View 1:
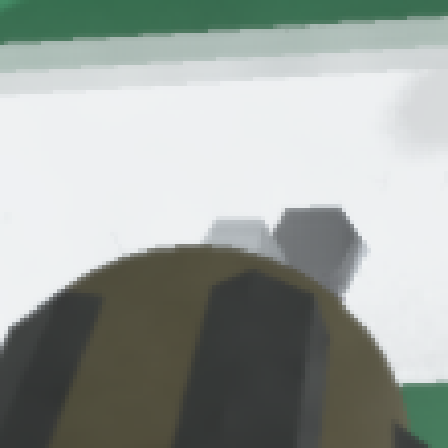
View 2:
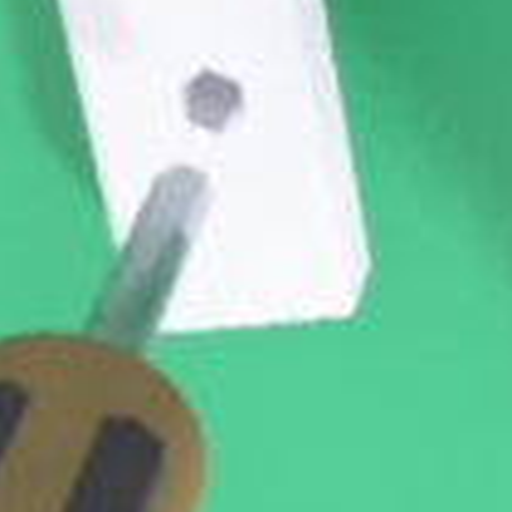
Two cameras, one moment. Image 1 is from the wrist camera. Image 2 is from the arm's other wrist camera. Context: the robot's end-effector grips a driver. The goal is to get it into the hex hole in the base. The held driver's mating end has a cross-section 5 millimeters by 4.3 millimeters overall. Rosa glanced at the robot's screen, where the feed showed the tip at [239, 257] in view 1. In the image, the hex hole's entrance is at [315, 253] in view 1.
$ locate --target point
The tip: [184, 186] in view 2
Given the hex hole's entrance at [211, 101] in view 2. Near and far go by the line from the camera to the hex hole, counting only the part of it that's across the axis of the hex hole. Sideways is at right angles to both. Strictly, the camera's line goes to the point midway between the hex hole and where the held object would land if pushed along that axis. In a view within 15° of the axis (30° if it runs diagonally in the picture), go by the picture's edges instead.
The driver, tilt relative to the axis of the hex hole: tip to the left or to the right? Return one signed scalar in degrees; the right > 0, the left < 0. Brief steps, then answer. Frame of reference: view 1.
Tip at [239, 257]
30 mm back along its center line: [205, 412]
If it were straight, that would be at [273, 410]
The difference has a component of 68.2 px to the left
At about 23.19 px/mm, that's 68.2 / 23.19 = 2.9 mm
Its back end leans asin(2.9 / 30) = 6° that way, so its tip points to the right
=> 6
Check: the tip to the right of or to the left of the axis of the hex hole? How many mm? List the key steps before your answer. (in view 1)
Tip at [239, 257], hex hole at [315, 253]
Gap along the axis ≈ 6.8 mm
Pushed straight in, it lands at [232, 230]
Its miss has a component of 82.9 px to the left
Scale that way ≈ 18.53 px/mm
Offset = 82.9 / 18.53 = 4.5 mm
=> left, 4.5 mm
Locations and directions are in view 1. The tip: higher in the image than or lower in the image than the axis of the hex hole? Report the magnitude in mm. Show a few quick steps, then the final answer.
Tip at [239, 257], hex hole at [315, 253]
Gap along the axis ≈ 6.8 mm
Pushed straight in, it lands at [232, 230]
Its miss has a component of 23.1 px toward the top of the picture
Scale that way ≈ 18.11 px/mm
Offset = 23.1 / 18.11 = 1.3 mm
=> higher, 1.3 mm
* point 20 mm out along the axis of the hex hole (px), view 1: [345, 343]
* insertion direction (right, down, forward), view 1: [0.00, -0.18, 0.98]
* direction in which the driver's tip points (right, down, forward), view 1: [0.10, -0.19, 0.98]
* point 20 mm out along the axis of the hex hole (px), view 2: [152, 195]
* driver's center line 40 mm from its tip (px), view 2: [52, 486]
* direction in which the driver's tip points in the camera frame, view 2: [-0.01, -0.49, 0.87]
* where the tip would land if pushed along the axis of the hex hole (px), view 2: [203, 154]
